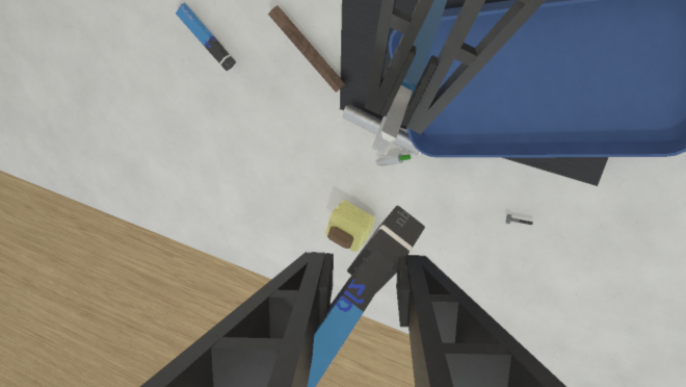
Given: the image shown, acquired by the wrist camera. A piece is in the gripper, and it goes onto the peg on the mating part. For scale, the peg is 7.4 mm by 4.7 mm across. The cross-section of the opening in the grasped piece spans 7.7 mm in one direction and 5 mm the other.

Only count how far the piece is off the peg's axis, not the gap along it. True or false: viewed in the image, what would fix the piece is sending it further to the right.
False
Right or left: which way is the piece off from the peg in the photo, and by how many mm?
Right, 11.6 mm
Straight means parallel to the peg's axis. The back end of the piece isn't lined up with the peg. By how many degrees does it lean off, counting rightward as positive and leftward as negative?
-14°
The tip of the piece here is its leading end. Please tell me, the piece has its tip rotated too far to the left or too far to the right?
Too far to the right.
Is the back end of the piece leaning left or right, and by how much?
Left, 14°
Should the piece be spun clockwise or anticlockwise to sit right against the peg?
anticlockwise
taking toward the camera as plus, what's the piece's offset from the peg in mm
-3.9 mm
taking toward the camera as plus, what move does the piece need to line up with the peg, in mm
+3.9 mm
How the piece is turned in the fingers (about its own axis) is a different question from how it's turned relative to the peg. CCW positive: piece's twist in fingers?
-26°
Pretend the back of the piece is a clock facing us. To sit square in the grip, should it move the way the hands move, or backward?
It should move backward, 26°.
